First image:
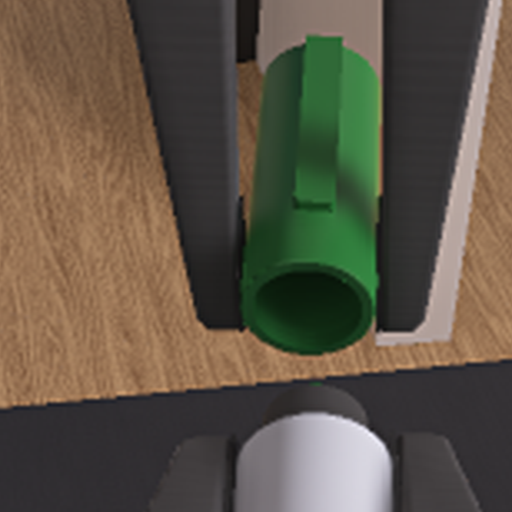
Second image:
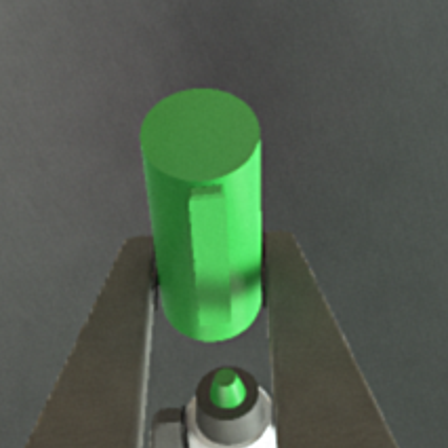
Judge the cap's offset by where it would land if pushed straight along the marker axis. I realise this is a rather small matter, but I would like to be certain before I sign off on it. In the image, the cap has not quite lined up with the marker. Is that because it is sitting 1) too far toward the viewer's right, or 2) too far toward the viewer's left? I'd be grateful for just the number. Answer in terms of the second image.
2

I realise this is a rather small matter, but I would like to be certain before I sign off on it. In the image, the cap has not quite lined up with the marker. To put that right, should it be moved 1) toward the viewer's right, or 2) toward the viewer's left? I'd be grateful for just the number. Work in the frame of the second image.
1

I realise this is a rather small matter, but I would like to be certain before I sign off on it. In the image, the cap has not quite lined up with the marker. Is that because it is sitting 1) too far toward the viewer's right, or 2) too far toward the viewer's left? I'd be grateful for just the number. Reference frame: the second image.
2

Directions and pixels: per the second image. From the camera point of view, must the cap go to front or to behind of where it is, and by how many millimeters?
To front, 3.0 mm

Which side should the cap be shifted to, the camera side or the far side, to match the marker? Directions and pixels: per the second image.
The camera side, 3.0 mm.

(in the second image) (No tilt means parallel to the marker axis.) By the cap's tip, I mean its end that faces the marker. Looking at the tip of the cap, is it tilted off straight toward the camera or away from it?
Away
